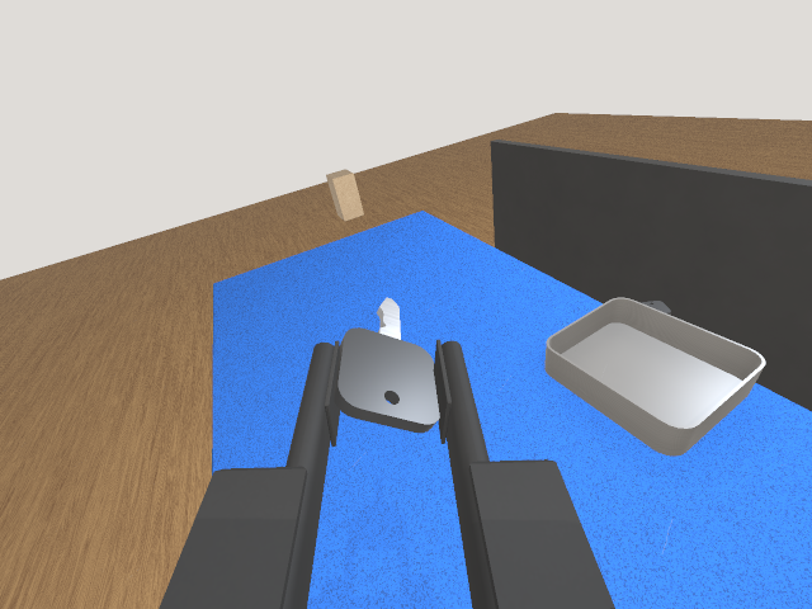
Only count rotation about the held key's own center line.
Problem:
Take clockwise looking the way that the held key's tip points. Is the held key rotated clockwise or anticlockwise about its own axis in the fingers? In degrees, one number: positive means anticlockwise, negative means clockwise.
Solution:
-24
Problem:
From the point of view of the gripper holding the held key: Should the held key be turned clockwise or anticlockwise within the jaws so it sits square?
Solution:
anticlockwise
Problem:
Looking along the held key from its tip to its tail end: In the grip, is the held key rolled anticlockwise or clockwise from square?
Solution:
anticlockwise
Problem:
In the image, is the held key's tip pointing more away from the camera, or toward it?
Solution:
away
